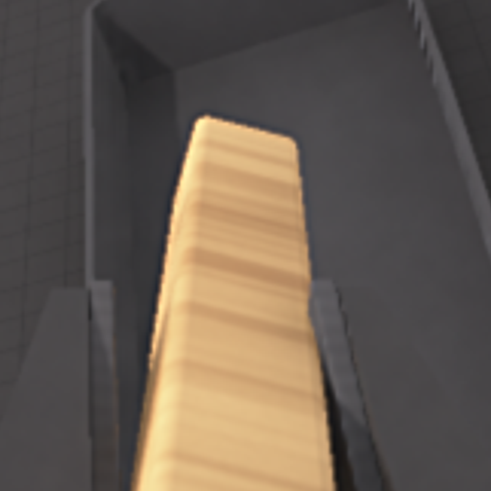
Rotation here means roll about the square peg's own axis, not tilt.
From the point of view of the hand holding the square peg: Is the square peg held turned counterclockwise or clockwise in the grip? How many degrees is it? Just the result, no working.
14° clockwise
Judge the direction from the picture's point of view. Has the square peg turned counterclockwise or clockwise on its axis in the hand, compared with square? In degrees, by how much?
14° clockwise
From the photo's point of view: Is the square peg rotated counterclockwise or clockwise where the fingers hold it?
clockwise
